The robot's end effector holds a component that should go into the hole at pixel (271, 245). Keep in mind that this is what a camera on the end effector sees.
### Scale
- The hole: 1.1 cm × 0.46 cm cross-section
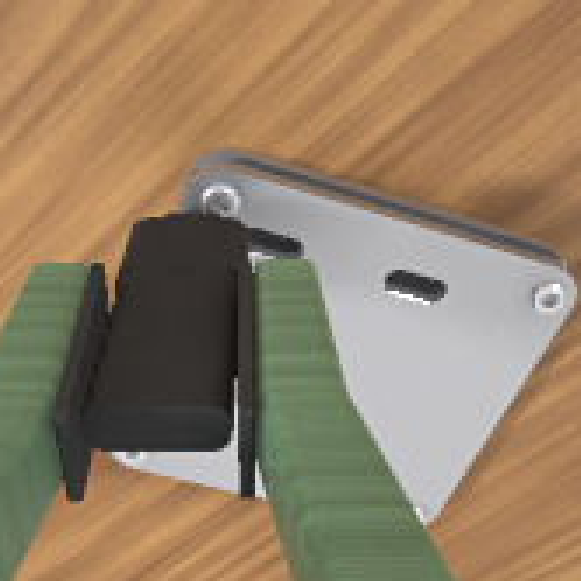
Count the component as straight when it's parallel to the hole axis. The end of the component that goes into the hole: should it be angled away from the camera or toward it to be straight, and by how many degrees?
Toward the camera, 3°
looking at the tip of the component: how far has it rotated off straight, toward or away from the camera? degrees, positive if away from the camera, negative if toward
+3°
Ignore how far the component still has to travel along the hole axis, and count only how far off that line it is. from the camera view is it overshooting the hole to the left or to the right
to the left
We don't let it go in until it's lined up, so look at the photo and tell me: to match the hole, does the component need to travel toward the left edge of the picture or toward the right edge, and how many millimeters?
Toward the right edge, 12.7 mm
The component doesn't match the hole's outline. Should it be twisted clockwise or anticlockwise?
clockwise
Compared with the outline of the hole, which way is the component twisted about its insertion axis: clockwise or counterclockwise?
It's twisted counterclockwise.
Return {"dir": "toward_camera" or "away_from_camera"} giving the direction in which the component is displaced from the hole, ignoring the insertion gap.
{"dir": "toward_camera"}
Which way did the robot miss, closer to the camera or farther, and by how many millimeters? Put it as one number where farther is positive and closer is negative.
-5.8 mm
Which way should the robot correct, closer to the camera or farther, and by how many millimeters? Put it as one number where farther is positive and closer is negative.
+5.8 mm
